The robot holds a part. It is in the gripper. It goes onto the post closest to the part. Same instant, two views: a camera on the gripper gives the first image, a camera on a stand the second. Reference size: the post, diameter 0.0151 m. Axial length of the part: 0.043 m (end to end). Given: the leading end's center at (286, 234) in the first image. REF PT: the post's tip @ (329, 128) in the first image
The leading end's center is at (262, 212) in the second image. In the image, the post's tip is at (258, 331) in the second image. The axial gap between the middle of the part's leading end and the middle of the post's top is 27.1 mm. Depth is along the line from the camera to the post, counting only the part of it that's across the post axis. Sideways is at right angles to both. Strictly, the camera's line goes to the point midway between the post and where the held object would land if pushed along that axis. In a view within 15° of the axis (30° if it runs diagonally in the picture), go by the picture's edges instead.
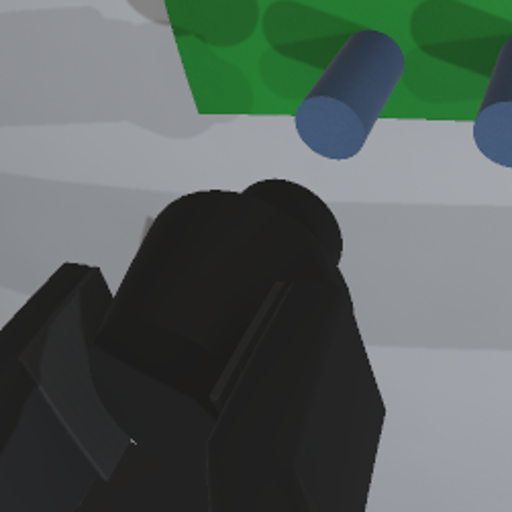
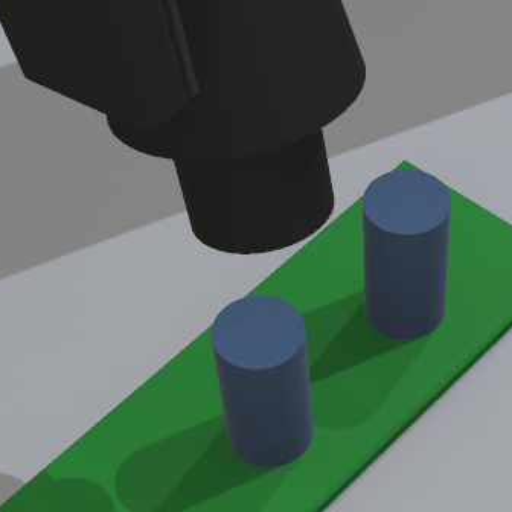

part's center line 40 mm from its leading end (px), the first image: (184, 394)
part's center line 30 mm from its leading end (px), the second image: (217, 9)
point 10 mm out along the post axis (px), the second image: (252, 290)
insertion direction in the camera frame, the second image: [0.00, 0.50, 0.86]
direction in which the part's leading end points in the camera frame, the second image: [0.13, 0.68, 0.72]
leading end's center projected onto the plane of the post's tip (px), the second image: (275, 334)
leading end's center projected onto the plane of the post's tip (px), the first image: (338, 139)

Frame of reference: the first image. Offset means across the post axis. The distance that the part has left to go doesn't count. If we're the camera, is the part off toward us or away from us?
away from us

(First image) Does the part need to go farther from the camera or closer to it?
Closer to the camera, by 1.1 mm.

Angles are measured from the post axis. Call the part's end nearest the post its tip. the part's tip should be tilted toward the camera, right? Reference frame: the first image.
yes

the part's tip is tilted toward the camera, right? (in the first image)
no

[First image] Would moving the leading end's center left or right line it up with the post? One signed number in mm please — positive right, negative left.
-2.7

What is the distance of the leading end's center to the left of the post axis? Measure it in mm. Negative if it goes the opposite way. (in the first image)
-2.7

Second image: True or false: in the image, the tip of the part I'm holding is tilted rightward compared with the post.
True
